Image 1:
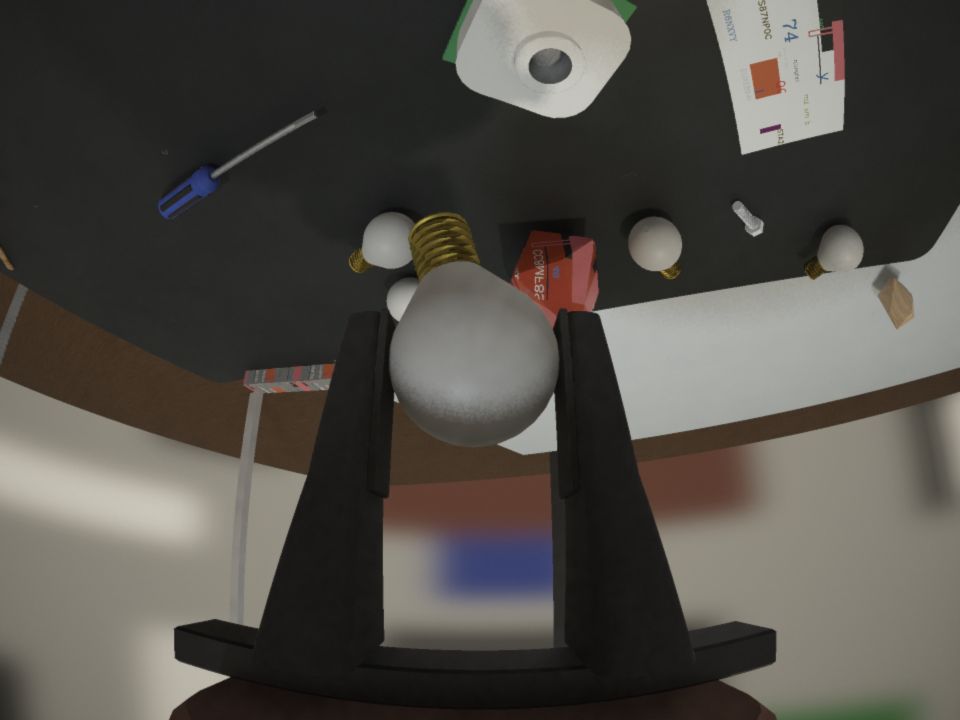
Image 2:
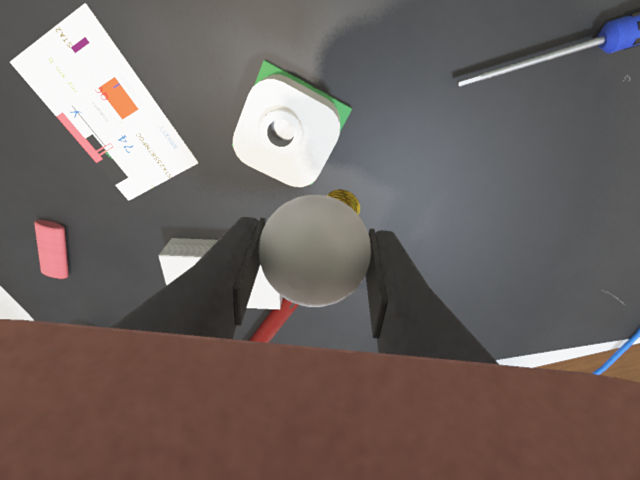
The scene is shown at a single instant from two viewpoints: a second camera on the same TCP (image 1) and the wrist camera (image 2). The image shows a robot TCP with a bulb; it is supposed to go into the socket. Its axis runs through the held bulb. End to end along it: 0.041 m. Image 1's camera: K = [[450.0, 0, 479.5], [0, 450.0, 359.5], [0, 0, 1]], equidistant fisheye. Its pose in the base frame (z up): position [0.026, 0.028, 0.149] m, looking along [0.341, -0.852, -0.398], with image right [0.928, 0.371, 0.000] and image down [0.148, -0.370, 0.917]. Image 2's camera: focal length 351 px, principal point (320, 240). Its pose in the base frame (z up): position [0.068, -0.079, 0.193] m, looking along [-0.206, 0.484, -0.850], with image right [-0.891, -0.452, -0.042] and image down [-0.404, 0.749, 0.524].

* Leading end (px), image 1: (438, 231)
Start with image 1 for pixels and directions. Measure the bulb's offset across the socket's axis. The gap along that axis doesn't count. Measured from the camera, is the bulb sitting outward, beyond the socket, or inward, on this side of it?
Inward
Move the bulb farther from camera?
Yes
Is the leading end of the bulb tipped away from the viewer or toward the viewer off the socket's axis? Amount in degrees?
2 degrees toward
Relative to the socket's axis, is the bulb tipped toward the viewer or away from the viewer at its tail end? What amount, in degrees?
2 degrees away
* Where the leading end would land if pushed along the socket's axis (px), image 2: (340, 143)
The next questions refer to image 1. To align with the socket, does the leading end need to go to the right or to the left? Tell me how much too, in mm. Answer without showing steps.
28.5 mm right
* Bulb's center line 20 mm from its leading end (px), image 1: (462, 320)
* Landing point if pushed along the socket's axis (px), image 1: (452, 60)
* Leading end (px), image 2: (341, 206)
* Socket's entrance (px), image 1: (550, 66)
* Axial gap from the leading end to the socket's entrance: 68.3 mm
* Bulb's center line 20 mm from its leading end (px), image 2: (323, 235)
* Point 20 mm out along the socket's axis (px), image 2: (274, 146)
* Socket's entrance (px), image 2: (280, 133)
